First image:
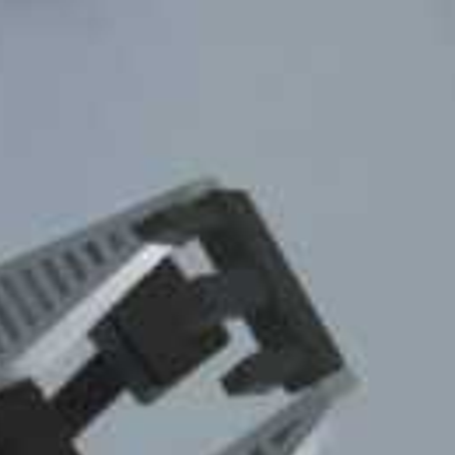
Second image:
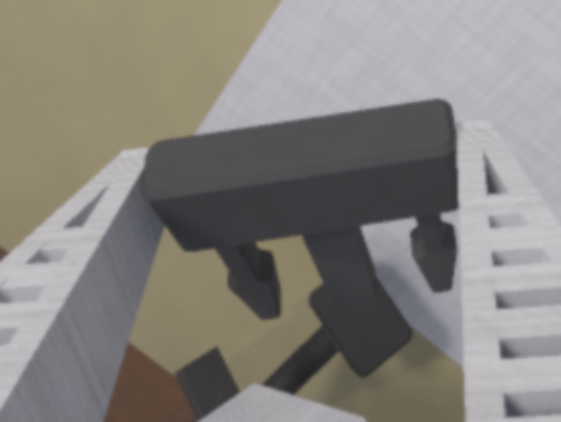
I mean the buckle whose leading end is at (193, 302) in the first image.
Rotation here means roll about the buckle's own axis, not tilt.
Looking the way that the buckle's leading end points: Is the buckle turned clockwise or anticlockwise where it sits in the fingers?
anticlockwise
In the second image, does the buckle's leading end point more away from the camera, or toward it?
away
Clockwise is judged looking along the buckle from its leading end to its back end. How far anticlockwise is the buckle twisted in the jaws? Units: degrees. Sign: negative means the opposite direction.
-5
